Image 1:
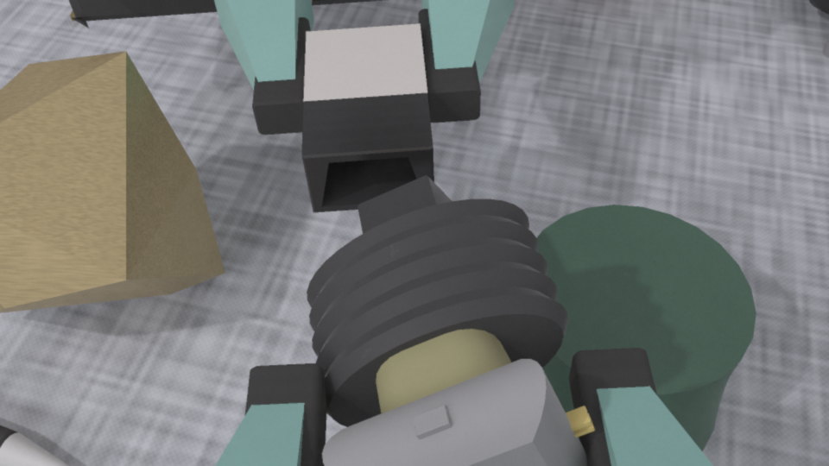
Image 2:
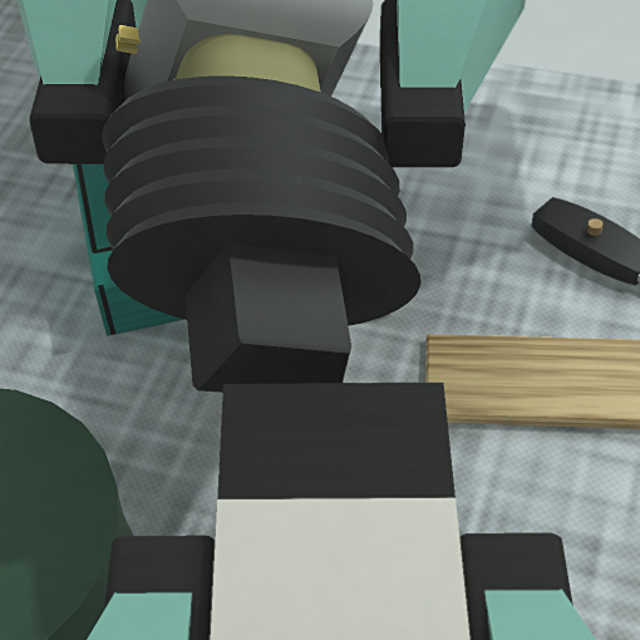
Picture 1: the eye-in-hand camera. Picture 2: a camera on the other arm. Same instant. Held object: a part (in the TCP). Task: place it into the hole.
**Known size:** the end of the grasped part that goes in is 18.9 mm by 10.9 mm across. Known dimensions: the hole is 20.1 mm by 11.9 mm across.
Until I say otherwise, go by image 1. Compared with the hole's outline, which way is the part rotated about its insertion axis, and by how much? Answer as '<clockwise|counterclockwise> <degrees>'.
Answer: counterclockwise 19.2
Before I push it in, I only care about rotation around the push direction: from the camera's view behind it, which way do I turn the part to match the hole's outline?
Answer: Clockwise
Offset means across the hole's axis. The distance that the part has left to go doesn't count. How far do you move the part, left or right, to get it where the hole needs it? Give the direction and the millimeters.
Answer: 6 mm left
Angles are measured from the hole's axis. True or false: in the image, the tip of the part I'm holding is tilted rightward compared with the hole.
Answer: False
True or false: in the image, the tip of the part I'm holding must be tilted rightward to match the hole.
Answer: True
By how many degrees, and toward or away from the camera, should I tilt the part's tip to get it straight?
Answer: 6.9 degrees, toward the camera.
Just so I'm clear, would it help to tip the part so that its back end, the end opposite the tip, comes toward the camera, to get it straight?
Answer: No
